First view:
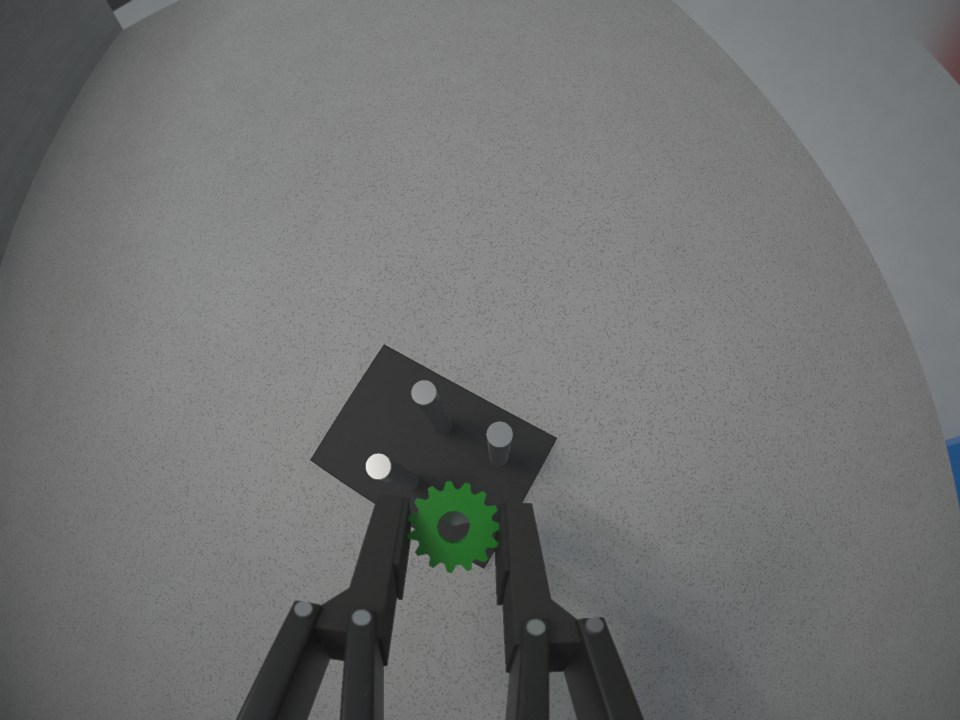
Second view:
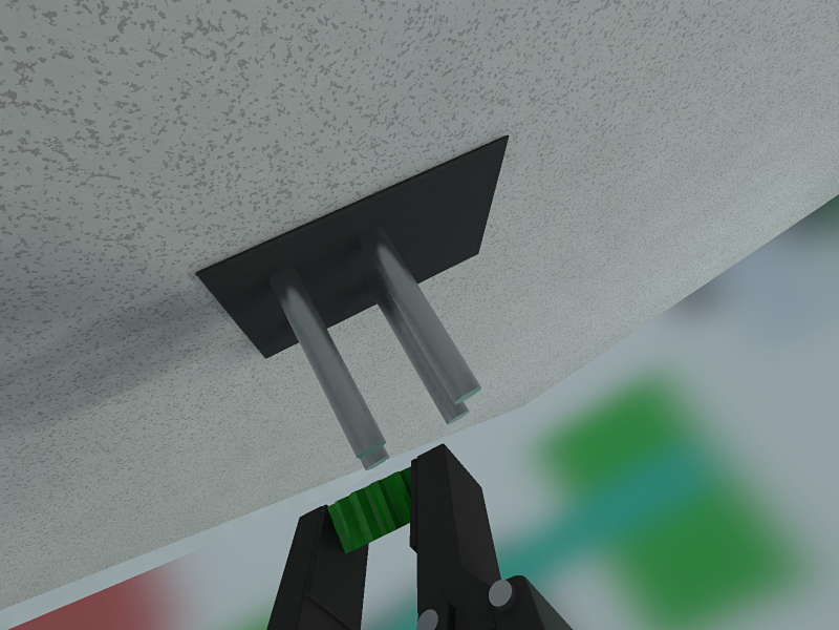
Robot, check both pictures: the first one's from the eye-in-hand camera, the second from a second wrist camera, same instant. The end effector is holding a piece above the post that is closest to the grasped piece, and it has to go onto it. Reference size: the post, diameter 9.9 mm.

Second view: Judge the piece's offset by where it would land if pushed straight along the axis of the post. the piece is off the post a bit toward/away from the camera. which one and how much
toward, 3.8 mm
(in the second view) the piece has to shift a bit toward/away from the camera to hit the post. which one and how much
away, 3.8 mm
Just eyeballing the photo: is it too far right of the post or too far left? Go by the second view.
It's too far left.
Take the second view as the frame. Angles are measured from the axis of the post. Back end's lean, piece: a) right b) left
b
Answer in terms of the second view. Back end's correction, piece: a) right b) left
a
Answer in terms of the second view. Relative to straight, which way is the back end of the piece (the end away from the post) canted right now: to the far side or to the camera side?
Far side
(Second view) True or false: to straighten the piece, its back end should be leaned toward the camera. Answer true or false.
true
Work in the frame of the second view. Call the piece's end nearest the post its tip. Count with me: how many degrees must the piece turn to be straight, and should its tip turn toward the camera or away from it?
2 degrees, away from the camera.
